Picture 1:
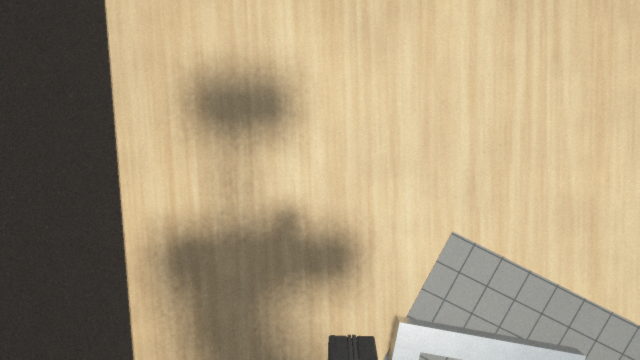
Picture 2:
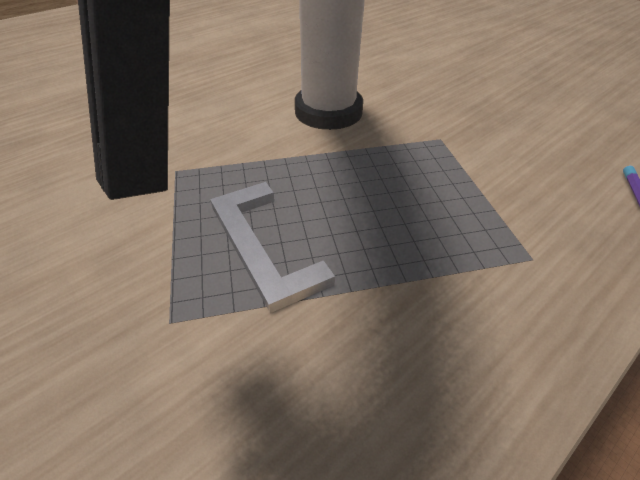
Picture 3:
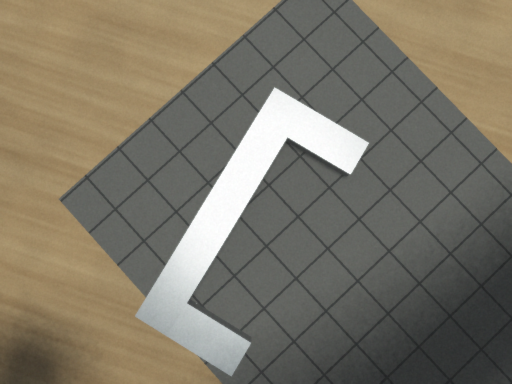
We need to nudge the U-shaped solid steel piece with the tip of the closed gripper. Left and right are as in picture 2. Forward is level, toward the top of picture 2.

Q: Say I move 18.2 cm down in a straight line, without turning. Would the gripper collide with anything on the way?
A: No
